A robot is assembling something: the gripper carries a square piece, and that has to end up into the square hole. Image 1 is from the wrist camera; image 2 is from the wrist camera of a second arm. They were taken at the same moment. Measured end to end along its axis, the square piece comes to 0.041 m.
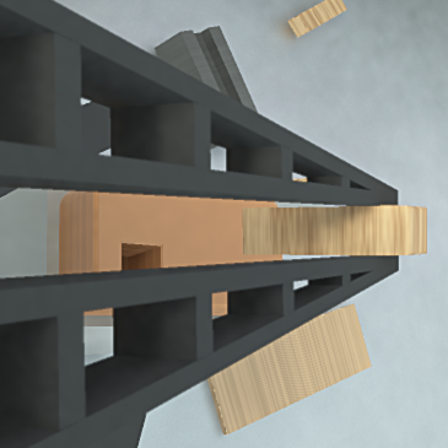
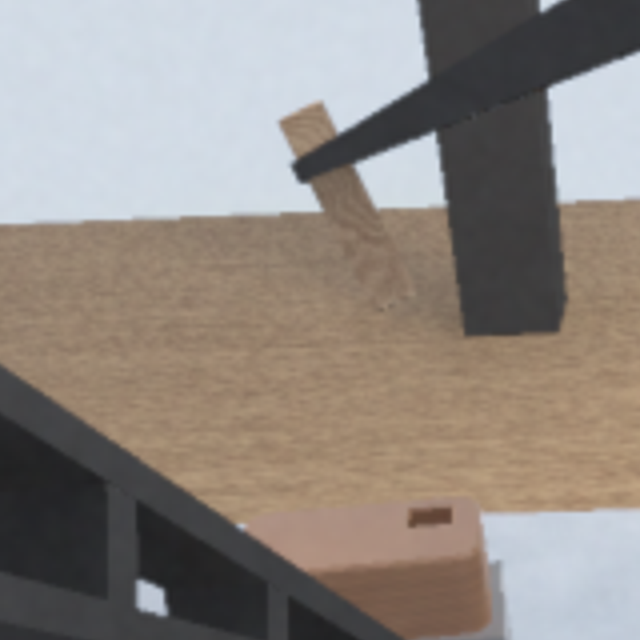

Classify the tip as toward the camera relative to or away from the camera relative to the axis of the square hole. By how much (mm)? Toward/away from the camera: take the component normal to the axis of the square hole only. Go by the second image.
1 mm away
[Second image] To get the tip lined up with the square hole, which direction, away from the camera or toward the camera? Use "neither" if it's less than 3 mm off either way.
neither
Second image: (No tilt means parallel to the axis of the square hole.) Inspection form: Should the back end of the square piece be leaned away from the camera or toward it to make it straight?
The back end should be leaned 11° toward the camera.
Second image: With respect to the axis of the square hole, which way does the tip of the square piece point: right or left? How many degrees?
19° right
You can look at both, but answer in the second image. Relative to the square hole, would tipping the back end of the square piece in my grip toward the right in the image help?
Yes
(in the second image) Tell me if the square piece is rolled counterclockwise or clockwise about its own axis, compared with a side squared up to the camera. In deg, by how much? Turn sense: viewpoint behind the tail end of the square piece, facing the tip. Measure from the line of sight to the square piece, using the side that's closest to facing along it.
Unclear from this view: probably between 21° clockwise and 19° counterclockwise. I'd look again from closer, or from another side.
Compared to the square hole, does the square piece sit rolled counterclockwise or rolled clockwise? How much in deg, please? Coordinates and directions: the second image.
8° counterclockwise
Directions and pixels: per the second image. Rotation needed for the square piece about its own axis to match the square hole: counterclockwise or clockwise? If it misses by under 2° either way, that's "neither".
Clockwise
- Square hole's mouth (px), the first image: (142, 263)
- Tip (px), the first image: (255, 231)
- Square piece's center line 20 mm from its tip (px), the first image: (332, 230)
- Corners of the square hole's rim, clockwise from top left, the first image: (122, 242), (161, 245), (162, 283), (122, 282)
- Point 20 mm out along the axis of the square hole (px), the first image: (183, 250)
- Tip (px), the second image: (396, 301)
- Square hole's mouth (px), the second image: (430, 516)
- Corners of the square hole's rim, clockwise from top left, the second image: (409, 509), (452, 505), (451, 522), (407, 526)
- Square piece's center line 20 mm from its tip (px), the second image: (351, 212)
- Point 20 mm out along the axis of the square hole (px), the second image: (417, 438)
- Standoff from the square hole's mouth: 51 mm
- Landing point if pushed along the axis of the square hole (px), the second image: (432, 514)
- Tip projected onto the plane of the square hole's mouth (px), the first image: (141, 267)
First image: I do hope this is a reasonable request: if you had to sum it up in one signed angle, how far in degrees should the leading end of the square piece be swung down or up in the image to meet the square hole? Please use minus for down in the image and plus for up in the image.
-15°
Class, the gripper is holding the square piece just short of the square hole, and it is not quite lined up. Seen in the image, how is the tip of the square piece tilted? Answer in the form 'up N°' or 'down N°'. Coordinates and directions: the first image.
up 15°
